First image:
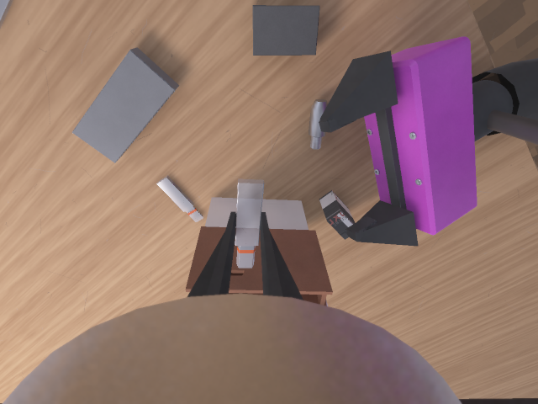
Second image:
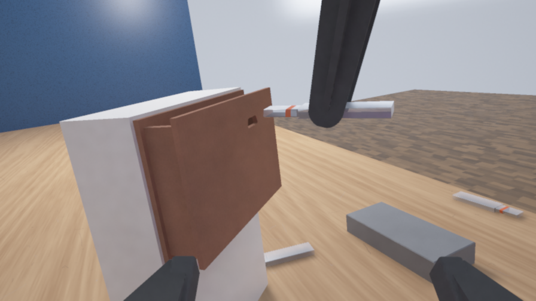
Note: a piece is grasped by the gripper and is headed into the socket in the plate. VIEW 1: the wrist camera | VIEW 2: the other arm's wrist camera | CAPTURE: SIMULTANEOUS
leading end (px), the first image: (245, 266)
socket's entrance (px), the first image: (235, 272)
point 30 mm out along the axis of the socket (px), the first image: (235, 236)
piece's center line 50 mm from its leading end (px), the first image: (250, 195)
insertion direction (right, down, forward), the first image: [-0.06, 0.85, 0.52]
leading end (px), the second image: (267, 111)
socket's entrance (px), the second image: (252, 121)
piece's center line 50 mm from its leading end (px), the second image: (371, 109)
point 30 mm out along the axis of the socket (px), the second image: (306, 118)
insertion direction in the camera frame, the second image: [-0.92, 0.01, 0.40]
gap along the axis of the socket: 12.0 mm
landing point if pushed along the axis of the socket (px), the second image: (245, 112)
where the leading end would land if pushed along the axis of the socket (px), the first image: (244, 279)
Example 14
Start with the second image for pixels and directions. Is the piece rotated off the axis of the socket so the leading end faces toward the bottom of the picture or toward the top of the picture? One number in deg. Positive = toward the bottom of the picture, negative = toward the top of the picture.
-2
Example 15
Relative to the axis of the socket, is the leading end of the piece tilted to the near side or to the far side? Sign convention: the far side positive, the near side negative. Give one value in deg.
1
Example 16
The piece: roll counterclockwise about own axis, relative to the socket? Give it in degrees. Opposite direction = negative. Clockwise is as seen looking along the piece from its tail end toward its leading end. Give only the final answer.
3
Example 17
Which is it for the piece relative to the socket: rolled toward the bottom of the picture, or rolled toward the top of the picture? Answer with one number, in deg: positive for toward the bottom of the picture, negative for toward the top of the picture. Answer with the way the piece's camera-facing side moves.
3
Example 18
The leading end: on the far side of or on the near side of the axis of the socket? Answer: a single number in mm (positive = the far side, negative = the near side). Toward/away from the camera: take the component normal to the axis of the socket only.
-7.5
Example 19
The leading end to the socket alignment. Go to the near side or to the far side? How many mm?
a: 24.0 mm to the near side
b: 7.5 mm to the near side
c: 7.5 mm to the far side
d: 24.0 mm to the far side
c
